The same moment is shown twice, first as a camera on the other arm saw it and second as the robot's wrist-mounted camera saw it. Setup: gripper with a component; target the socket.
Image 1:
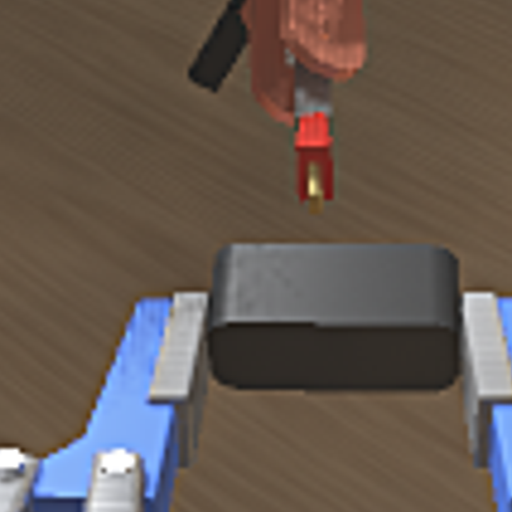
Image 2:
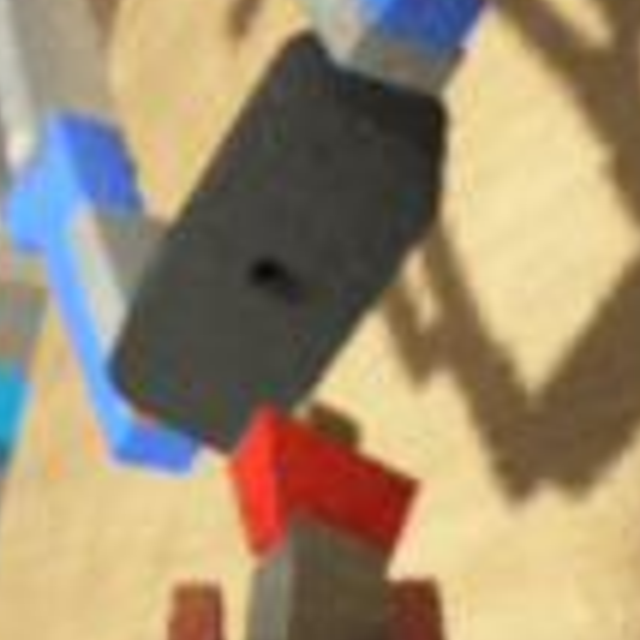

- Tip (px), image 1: (315, 205)
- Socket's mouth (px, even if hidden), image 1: (329, 283)
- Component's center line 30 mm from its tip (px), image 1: (313, 97)
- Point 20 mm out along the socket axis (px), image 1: (332, 194)
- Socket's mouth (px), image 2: (282, 283)
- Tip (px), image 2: (327, 417)
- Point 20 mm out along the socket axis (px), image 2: (253, 398)
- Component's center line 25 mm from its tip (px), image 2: (317, 606)
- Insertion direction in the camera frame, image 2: [0.15, -0.47, 0.87]
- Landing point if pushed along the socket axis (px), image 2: (351, 286)
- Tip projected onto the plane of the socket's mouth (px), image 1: (310, 303)
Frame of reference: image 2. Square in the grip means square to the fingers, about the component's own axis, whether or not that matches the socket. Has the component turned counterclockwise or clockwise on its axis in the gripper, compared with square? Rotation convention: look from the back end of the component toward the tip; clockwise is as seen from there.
Clockwise
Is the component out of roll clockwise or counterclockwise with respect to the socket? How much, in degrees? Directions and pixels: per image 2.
0°
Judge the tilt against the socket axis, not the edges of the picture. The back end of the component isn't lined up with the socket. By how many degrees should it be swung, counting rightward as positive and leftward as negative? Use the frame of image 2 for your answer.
-4°
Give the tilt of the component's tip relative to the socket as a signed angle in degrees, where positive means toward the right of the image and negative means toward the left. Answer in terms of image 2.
-4°
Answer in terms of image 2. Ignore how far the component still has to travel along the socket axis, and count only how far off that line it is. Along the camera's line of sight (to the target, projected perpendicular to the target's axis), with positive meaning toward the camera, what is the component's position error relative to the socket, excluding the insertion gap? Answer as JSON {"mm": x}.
{"mm": 1.3}
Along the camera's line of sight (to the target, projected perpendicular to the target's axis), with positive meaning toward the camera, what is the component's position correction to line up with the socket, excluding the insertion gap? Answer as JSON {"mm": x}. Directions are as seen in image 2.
{"mm": -1.3}
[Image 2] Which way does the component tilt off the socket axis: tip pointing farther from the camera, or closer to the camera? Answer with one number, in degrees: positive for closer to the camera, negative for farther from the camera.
-2
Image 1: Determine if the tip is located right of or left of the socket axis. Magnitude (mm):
Left, 3.1 mm
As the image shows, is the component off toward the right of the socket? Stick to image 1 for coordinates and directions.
No
